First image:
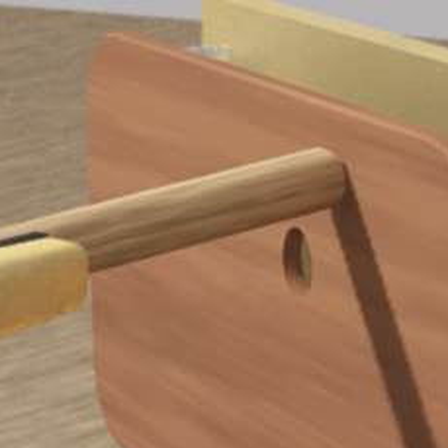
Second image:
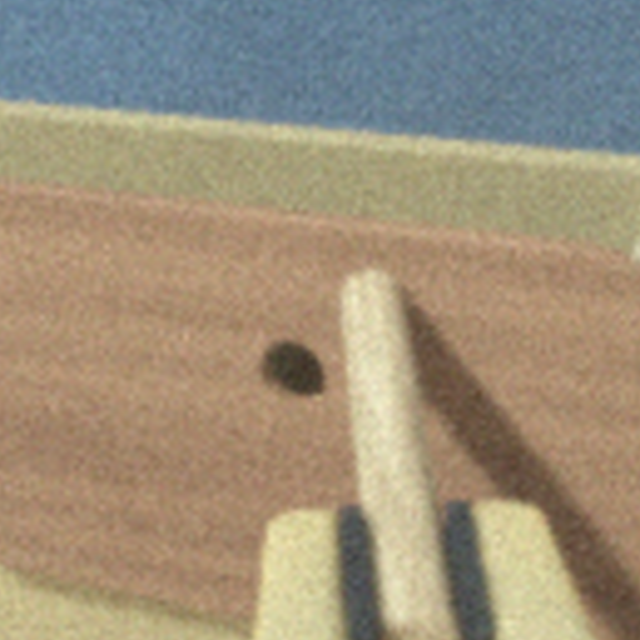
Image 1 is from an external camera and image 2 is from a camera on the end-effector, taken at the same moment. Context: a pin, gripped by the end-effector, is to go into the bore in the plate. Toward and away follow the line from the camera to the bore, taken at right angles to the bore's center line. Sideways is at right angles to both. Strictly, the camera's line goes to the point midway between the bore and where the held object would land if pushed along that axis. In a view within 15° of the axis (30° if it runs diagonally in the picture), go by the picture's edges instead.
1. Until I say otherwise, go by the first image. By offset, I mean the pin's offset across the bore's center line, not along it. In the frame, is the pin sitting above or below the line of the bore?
Above
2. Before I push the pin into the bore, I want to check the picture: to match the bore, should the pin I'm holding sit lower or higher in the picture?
lower
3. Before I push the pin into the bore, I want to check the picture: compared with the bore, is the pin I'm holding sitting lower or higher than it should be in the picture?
higher
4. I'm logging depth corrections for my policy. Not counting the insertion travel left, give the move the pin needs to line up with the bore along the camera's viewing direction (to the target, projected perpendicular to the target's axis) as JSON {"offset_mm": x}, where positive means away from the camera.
{"offset_mm": 10.9}
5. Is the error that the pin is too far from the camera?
No
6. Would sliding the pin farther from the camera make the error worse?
No
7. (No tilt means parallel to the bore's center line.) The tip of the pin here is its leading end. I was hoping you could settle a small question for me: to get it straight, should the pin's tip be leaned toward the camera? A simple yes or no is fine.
Yes
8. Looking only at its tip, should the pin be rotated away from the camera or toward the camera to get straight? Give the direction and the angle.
Toward the camera, 24°
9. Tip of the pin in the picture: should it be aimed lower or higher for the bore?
lower
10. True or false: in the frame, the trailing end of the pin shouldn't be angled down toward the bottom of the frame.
True
